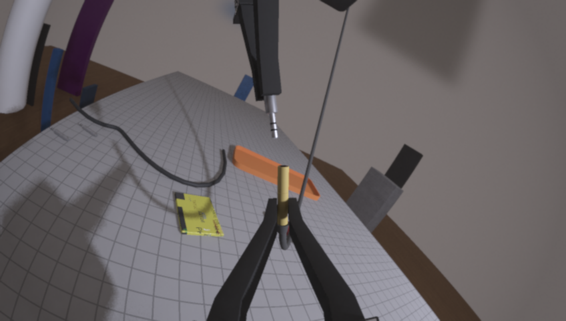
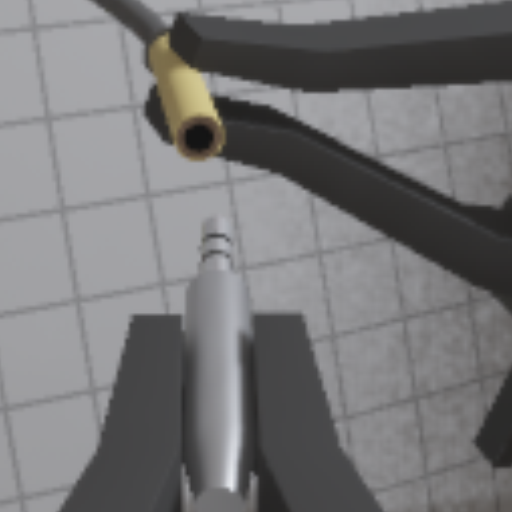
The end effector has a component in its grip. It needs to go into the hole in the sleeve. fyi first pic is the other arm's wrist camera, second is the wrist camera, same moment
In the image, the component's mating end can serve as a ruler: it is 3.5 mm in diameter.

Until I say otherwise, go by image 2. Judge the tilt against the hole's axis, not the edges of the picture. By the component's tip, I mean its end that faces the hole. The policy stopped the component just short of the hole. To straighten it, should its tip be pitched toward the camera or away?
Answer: Its tip should be pitched away from the camera.

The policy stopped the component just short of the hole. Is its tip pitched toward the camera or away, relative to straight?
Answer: Its tip is pitched toward the camera.

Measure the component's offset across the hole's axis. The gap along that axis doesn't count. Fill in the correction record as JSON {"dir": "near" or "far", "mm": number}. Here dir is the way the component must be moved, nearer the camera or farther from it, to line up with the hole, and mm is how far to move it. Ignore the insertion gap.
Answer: {"dir": "near", "mm": 5}

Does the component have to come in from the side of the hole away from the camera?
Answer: Yes

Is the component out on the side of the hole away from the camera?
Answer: Yes

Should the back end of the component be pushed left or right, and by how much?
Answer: Right, 9°
